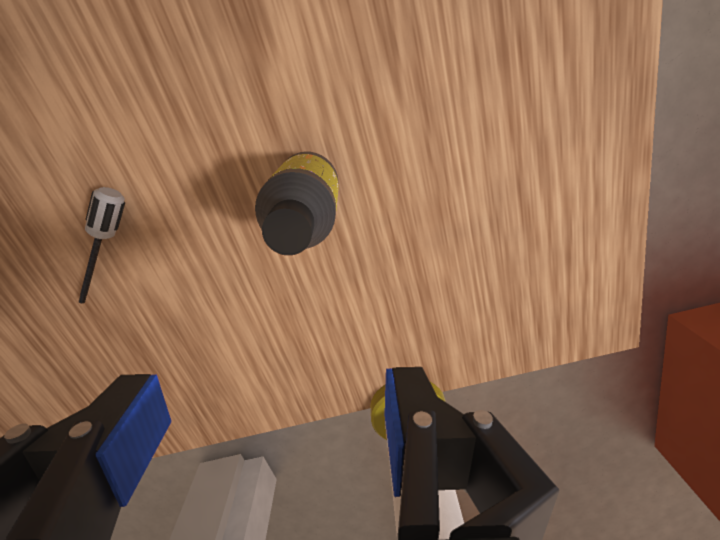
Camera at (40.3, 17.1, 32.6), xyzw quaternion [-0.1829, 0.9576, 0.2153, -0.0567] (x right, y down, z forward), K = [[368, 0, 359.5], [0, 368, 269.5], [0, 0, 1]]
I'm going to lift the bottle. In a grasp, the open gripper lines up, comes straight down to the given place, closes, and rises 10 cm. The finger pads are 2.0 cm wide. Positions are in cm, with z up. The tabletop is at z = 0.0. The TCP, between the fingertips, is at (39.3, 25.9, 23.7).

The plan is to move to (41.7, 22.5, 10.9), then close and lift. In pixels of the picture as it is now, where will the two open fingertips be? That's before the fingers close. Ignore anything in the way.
(230, 179) and (350, 177)

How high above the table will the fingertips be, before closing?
10.9 cm

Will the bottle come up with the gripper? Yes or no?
No
